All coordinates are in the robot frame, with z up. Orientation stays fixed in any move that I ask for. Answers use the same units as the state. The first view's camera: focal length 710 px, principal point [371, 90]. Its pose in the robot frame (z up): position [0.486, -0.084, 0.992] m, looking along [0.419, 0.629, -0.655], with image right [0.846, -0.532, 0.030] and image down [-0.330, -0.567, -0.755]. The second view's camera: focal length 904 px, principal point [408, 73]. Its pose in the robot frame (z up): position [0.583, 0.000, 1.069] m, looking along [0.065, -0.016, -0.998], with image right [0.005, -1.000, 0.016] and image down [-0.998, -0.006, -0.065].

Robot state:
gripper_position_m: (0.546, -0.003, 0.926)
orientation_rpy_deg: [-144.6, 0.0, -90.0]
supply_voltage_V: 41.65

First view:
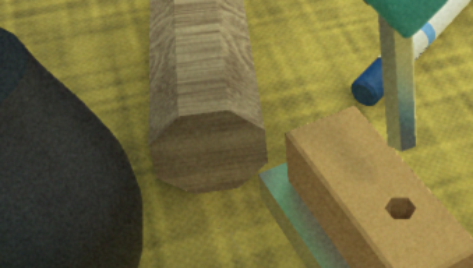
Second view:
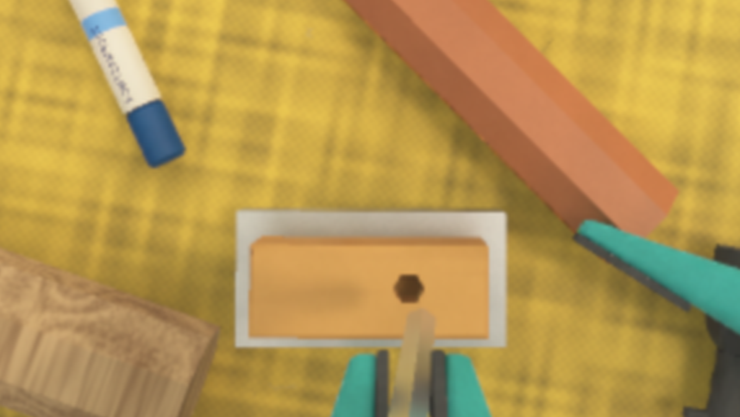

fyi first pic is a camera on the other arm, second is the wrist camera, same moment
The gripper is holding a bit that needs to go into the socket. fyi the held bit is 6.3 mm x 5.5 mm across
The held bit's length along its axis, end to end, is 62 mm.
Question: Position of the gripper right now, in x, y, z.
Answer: (0.546, -0.003, 0.926)
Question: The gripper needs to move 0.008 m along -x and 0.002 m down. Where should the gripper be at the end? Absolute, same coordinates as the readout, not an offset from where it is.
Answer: (0.538, -0.003, 0.924)
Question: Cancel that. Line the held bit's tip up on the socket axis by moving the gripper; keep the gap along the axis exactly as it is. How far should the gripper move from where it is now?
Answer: (0.002, 0.002, 0.000)
